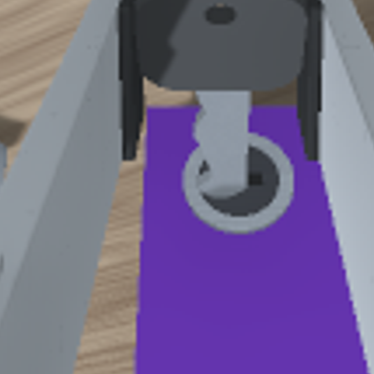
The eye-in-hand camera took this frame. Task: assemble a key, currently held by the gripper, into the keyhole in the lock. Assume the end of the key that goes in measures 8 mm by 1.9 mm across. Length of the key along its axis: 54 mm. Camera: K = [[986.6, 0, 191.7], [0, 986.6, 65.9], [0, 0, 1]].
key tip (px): (220, 192)
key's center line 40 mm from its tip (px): (220, 50)
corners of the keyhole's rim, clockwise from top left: (214, 173), (262, 173), (263, 185), (214, 185)
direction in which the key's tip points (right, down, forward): [0.02, 0.56, 0.83]
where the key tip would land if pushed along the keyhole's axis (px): (220, 209)
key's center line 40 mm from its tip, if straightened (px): (220, 50)

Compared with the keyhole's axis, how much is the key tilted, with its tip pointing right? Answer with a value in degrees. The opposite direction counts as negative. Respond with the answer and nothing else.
0

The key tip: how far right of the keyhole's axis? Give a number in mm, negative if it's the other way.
-3

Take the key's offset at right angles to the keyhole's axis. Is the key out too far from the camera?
No

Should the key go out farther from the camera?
Yes

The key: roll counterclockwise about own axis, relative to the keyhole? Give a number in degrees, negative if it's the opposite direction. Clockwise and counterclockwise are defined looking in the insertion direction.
0

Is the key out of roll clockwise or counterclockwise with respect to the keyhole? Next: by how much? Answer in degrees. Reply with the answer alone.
0°
